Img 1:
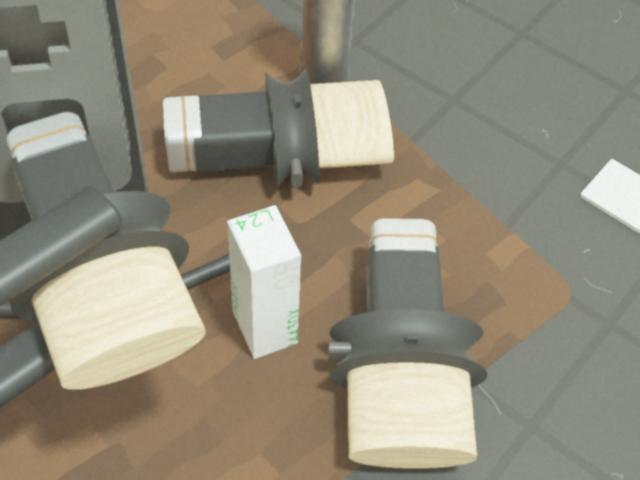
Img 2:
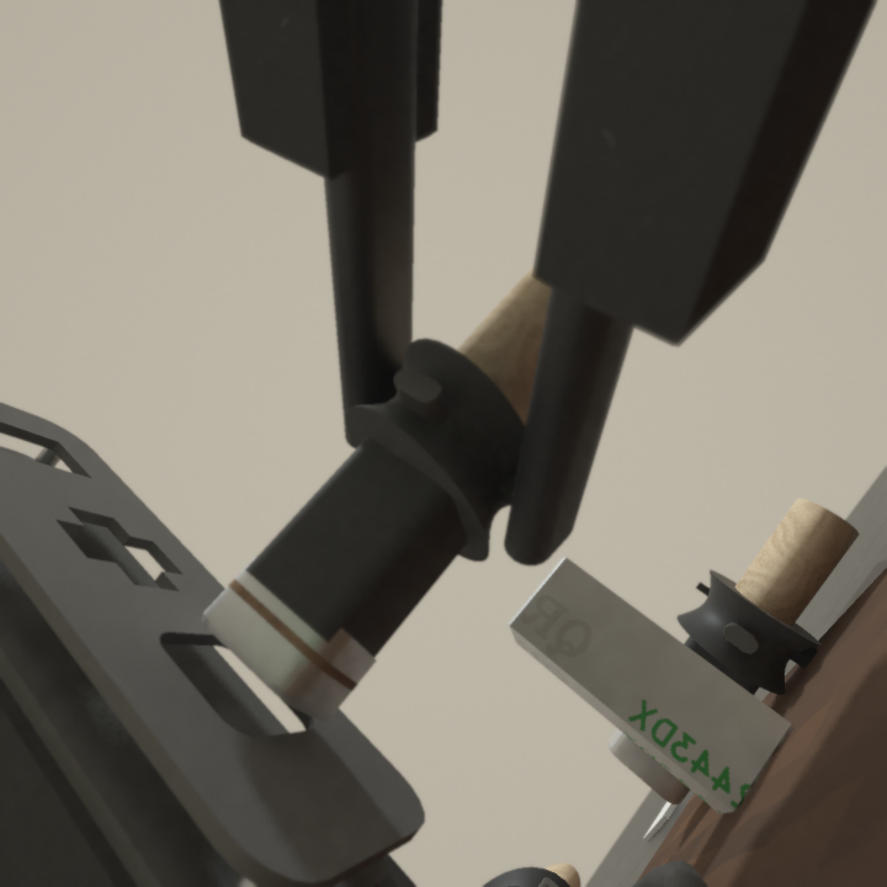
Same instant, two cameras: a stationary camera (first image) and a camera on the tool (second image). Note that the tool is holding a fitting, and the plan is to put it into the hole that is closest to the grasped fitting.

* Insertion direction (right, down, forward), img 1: [-0.15, -0.81, 0.56]
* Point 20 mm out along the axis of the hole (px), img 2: [309, 587]
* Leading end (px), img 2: [264, 672]
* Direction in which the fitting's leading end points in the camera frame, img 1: [-0.42, -0.72, 0.55]
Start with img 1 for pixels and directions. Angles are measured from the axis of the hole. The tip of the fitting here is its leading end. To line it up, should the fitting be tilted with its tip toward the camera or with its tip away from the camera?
Tilt it 6° with its tip toward the camera.
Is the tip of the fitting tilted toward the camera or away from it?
away
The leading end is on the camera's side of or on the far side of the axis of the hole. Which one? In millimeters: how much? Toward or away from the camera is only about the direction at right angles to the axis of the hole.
Far side, 2.9 mm
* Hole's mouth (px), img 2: [240, 681]
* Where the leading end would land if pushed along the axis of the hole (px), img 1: [47, 133]
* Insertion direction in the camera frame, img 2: [-0.60, 0.80, -0.03]
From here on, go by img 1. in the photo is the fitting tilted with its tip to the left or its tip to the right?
left
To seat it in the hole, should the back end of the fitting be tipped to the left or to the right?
left
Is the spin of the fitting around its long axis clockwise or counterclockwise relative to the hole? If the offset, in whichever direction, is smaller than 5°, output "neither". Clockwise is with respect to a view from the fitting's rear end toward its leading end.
neither
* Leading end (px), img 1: [47, 143]
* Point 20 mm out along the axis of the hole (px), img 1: [47, 176]
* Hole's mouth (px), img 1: [47, 127]
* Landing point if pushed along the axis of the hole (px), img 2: [248, 692]
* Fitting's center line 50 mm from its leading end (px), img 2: [447, 459]
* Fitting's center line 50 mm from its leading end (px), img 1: [94, 258]
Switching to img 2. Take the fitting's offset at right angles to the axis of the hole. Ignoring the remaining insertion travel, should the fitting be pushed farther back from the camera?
Yes.
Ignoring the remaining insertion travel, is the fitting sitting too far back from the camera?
No.
